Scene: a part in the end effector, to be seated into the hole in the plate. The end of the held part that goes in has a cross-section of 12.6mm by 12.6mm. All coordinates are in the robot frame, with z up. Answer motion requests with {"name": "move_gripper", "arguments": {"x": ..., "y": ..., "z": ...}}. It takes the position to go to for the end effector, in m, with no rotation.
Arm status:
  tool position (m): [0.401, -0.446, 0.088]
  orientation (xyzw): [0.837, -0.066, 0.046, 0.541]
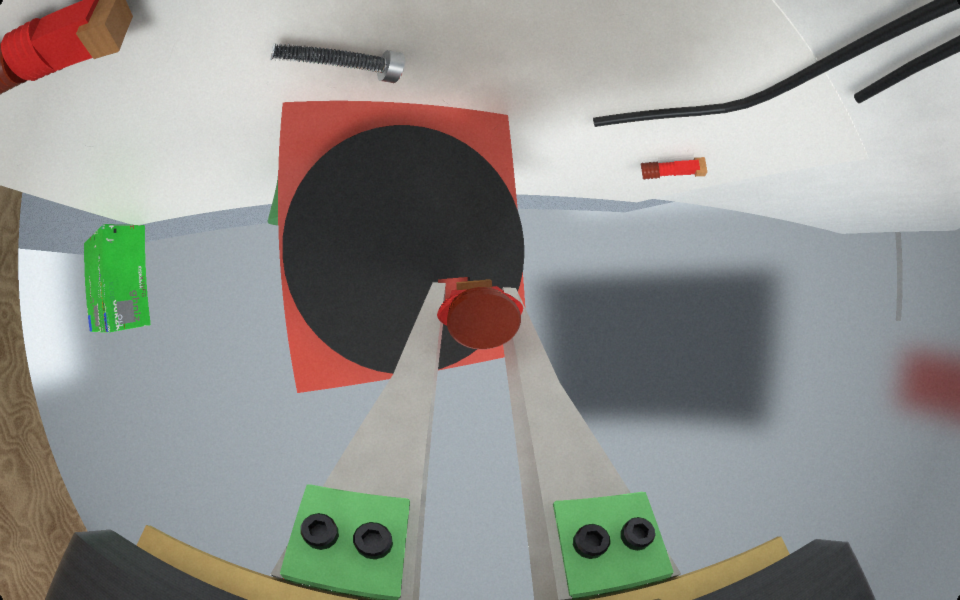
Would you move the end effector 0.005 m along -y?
{"name": "move_gripper", "arguments": {"x": 0.401, "y": -0.451, "z": 0.088}}
